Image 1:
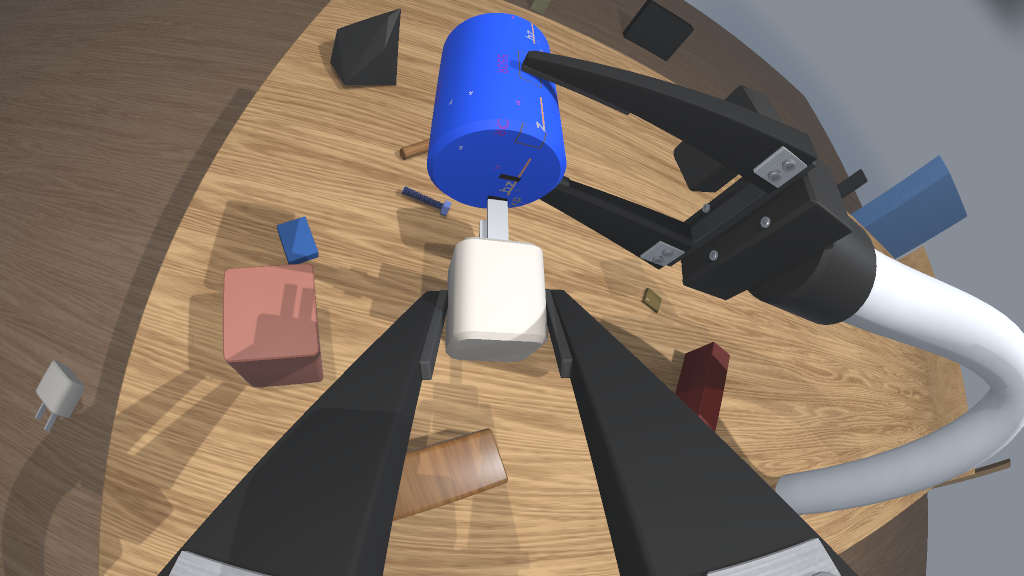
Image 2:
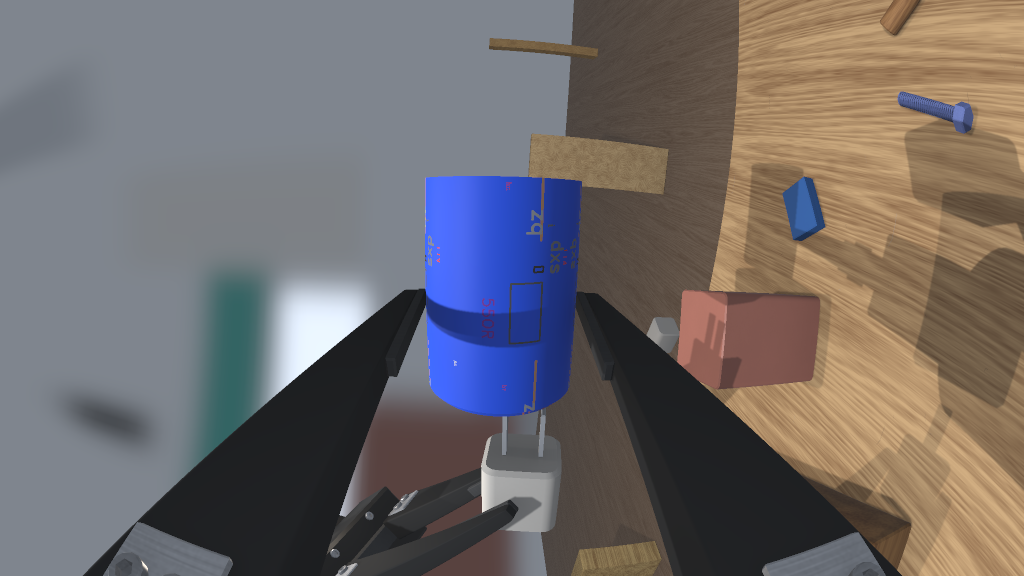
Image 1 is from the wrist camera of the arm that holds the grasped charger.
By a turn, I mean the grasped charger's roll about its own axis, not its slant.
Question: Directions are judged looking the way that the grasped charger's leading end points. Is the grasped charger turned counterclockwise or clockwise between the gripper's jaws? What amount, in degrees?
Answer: clockwise, 13.2°

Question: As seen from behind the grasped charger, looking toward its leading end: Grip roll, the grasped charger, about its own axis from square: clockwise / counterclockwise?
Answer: clockwise
